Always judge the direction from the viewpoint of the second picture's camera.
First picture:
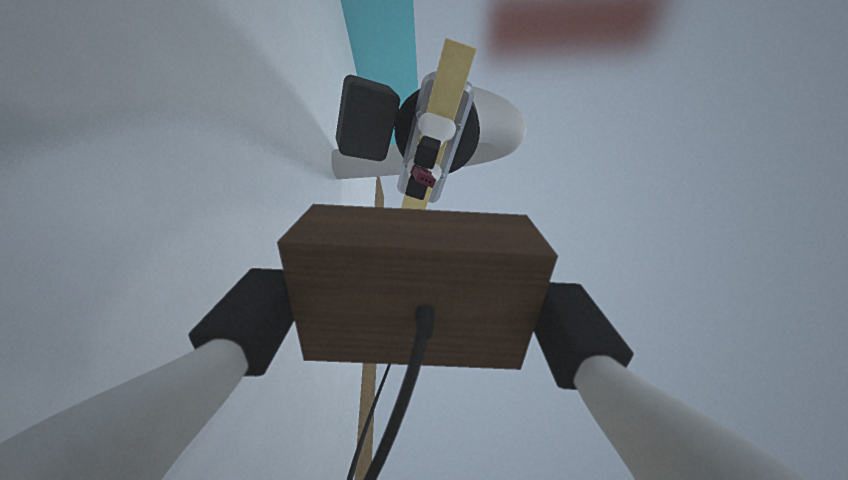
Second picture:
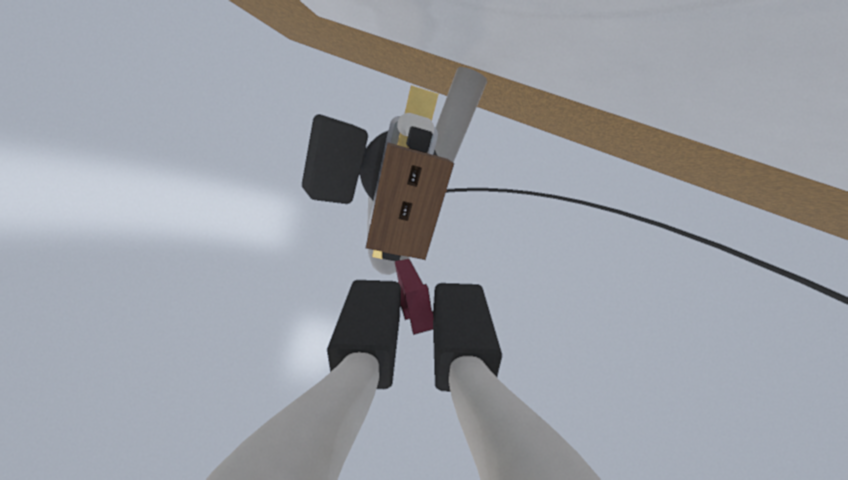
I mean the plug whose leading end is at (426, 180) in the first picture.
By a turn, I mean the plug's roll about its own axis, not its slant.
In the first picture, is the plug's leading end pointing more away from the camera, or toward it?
Toward
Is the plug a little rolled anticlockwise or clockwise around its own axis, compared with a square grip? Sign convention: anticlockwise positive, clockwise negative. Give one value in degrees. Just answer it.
11
